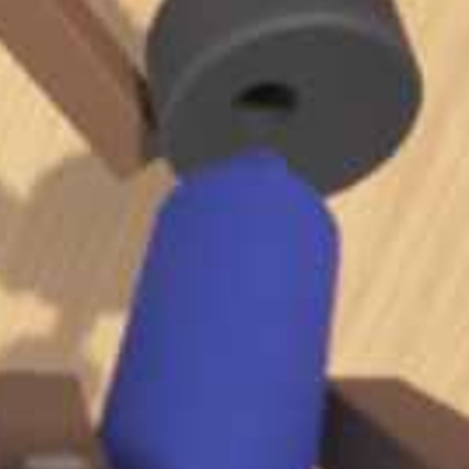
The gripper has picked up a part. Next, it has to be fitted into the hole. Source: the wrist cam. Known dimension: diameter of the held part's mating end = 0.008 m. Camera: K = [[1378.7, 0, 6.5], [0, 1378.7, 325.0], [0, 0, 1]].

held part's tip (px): [259, 174]
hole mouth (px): [264, 108]
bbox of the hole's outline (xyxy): [230, 82, 299, 133]
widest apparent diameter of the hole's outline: 71 px
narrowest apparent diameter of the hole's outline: 49 px
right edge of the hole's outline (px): [298, 99]
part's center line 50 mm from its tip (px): [208, 431]
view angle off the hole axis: 44°
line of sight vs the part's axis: 33°
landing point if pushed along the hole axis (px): [247, 127]
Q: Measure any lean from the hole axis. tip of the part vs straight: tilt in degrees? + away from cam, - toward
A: +16°
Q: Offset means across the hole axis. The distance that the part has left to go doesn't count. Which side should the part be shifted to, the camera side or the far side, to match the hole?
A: The camera side, 2.7 mm.
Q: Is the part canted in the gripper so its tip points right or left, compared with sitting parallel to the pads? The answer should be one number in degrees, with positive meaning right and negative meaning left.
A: 14
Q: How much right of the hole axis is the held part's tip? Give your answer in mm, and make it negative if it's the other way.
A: -2.8
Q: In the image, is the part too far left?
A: Yes
